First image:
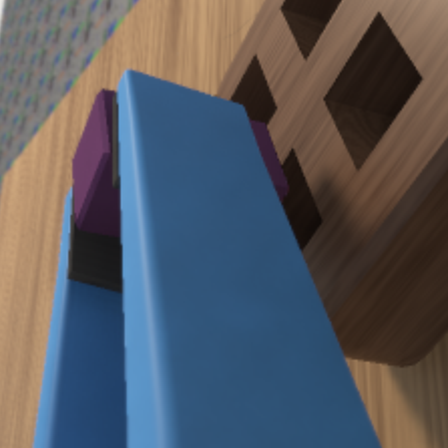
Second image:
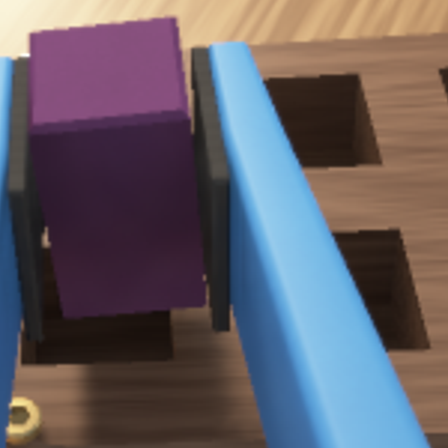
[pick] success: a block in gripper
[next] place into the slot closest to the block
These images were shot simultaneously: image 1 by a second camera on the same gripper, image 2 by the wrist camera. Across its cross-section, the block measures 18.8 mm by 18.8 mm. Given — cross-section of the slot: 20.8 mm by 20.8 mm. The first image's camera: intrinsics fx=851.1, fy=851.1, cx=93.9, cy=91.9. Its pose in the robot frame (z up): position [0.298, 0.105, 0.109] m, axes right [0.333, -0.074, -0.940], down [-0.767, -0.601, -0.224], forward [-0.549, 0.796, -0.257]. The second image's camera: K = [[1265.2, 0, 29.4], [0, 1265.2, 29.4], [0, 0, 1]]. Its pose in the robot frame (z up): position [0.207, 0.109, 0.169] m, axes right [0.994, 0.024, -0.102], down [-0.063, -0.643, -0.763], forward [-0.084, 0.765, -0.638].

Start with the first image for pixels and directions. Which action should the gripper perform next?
Tilt the block's rear end 2° nearer to the camera, pivoting on its tip. Shift the block 0.45 cm toward the bottom of the picture and 0.30 cm further from the camera. Then slide it straight in.
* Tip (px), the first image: (260, 191)
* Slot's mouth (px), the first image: (282, 219)
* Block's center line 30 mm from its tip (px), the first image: (112, 162)
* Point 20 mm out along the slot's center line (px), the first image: (190, 200)
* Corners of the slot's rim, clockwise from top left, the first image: (293, 146), (322, 221), (271, 294), (248, 218)
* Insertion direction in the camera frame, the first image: [0.94, 0.22, 0.26]
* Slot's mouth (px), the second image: (96, 300)
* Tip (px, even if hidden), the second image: (132, 261)
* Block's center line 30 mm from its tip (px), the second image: (108, 99)
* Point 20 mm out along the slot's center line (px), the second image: (85, 204)
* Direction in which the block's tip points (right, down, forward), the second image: [0.14, 0.77, 0.62]
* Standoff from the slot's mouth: 0.74 cm
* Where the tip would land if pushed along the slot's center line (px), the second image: (134, 295)
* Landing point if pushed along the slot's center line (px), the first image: (294, 198)
